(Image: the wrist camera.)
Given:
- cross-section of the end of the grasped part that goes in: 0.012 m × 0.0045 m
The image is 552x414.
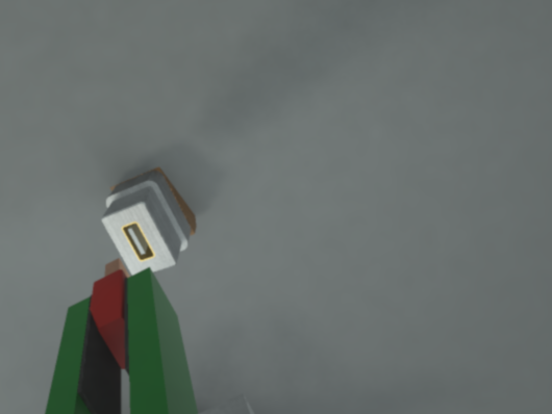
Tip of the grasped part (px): [122, 278]
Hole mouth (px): [138, 241]
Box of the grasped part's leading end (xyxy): [104, 257, 139, 299]
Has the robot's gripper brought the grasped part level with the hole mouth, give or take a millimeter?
No
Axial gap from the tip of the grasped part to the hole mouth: 20.8 mm
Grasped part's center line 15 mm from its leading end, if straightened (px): [107, 312]
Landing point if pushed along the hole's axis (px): [138, 241]
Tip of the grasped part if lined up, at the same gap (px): [122, 278]
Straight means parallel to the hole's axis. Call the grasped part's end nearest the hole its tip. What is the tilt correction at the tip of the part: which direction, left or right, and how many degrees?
Right, 10.6°
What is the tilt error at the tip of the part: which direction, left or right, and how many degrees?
Left, 10.6°
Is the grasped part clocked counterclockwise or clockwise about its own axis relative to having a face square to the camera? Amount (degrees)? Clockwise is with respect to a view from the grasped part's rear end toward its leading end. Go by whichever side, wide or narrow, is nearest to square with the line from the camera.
28.4 degrees counterclockwise
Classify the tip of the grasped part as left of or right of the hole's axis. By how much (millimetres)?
0.0 mm
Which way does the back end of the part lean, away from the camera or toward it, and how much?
Toward the camera, 12.1 degrees.
